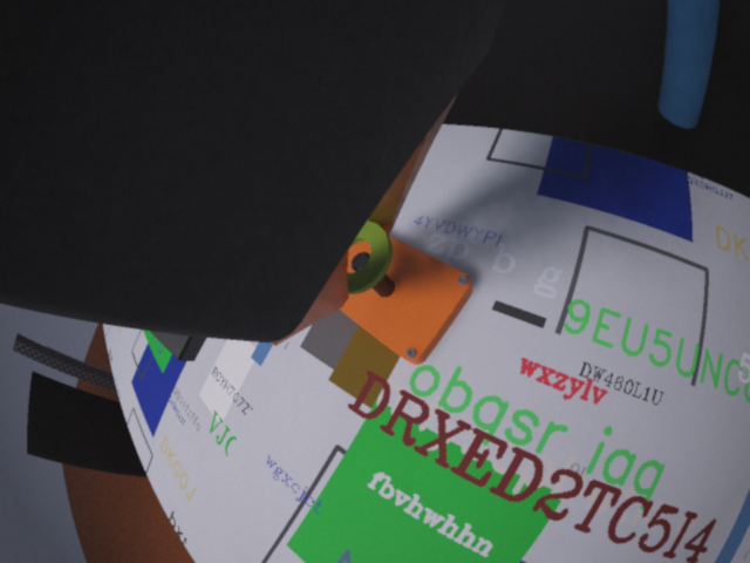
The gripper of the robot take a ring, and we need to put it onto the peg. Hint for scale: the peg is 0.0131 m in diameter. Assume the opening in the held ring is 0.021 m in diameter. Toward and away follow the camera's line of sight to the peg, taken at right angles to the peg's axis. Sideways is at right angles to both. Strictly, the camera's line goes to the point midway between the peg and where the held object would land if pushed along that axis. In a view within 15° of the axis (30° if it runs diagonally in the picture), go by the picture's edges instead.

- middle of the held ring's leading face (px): (358, 258)
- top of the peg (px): (359, 260)
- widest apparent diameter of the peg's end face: 17 px
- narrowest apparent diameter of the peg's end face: 13 px
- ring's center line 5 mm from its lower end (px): (354, 254)
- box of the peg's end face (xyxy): [351, 252, 367, 267]
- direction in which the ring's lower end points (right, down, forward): [0.48, 0.32, 0.82]
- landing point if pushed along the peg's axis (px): (361, 260)

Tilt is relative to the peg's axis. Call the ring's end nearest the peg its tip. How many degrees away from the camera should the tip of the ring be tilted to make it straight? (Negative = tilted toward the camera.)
-3°

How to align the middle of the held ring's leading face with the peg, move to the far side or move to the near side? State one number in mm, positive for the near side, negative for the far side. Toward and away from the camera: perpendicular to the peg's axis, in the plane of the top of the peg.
-1.2

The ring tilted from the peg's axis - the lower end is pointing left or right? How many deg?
right, 7 deg

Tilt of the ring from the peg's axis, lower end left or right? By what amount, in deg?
right, 7 deg
